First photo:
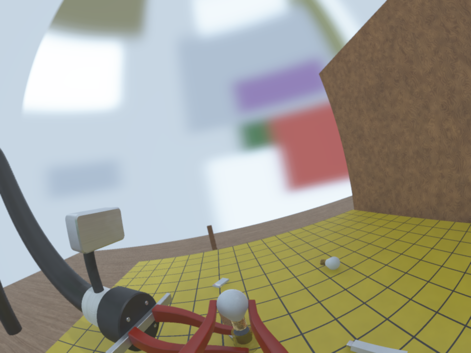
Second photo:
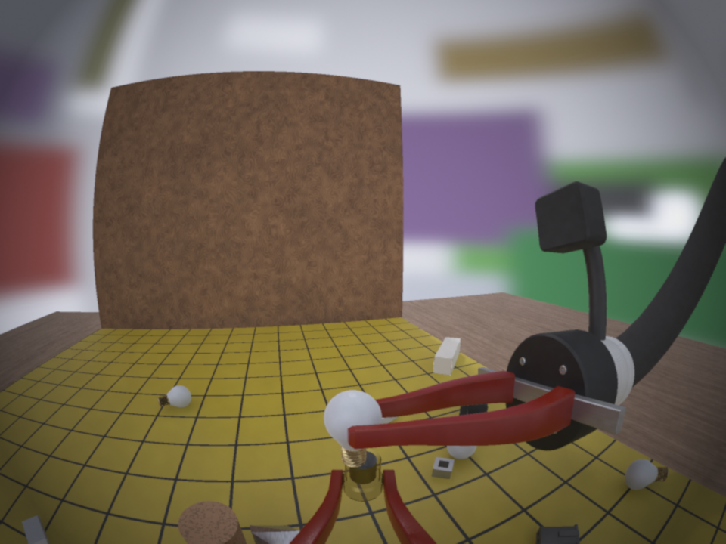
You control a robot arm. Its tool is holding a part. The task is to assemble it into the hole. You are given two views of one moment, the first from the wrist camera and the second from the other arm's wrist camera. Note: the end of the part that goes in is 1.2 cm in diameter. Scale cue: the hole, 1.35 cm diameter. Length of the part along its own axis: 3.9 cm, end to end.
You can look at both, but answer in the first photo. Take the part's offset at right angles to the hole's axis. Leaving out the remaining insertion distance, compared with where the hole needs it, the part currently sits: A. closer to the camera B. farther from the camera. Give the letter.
B
